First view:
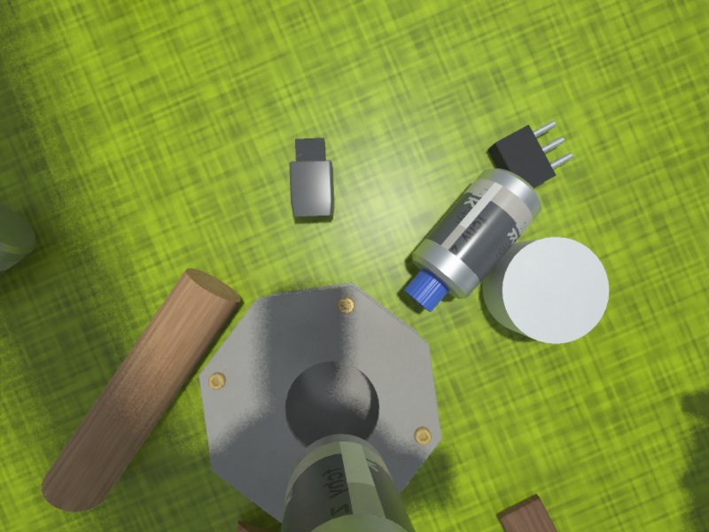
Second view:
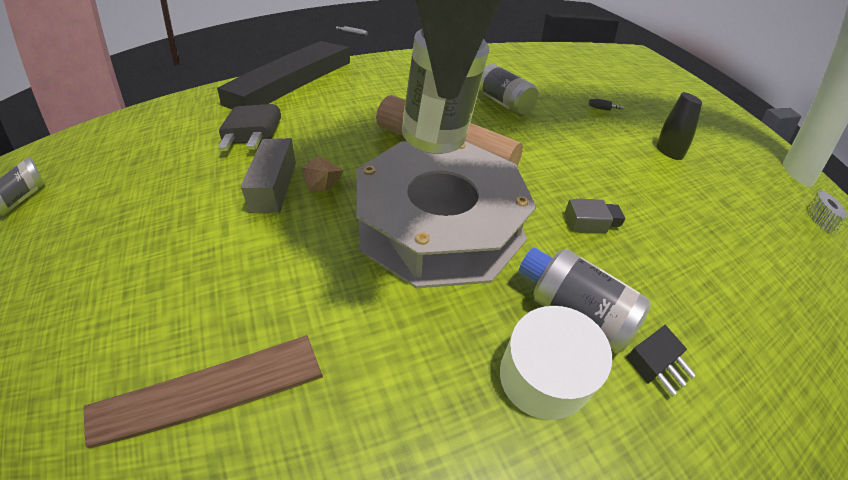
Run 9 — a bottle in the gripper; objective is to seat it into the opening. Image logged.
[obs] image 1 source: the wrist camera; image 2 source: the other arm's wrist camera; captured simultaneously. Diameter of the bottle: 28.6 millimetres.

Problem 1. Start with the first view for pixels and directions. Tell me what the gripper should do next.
Tilt the bottle's tail end 6° left and 6° away from the camera, pivoting on its leading end. Shift the bottle 4.7 mm left and 6.5 mm toward the camera. Then slide it straight in.
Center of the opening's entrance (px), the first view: (332, 408)
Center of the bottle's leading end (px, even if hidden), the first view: (338, 483)
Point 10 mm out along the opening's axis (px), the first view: (330, 420)
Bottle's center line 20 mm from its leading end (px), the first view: (344, 529)
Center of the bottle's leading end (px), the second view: (433, 136)
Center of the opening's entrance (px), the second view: (443, 191)
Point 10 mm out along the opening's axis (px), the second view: (444, 175)
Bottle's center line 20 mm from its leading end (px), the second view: (440, 99)
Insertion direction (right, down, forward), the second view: [-0.05, 0.70, 0.71]
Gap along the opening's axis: 34.8 mm
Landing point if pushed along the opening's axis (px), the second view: (429, 196)
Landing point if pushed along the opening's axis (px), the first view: (342, 427)
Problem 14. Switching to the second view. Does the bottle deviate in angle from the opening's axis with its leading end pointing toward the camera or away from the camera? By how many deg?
Away, 7°
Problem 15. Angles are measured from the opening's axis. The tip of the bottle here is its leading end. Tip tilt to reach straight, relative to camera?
7° toward the camera.
